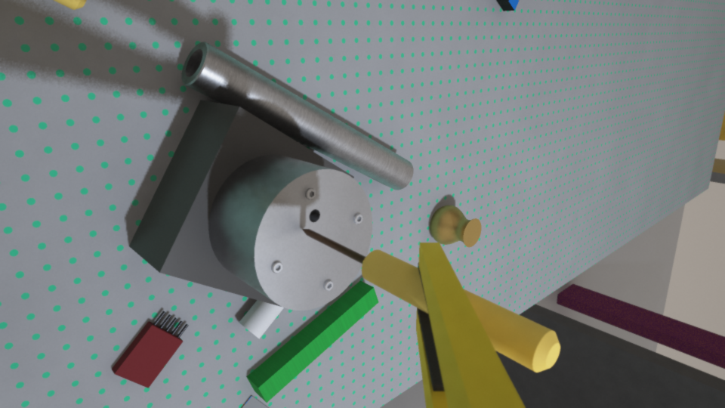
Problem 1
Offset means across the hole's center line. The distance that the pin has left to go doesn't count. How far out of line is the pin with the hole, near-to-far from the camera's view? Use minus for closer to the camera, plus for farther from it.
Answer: -2.8 mm

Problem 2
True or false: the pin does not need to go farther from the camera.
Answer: False

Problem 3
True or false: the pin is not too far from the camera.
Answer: True

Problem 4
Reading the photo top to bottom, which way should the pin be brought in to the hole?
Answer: Toward the top

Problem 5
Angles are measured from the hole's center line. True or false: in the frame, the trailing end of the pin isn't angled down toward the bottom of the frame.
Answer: False

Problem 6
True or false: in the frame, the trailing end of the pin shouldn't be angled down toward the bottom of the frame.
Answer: True

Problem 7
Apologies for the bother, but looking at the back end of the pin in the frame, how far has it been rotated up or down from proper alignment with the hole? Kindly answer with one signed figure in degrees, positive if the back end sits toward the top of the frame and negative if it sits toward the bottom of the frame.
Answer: -1.7°
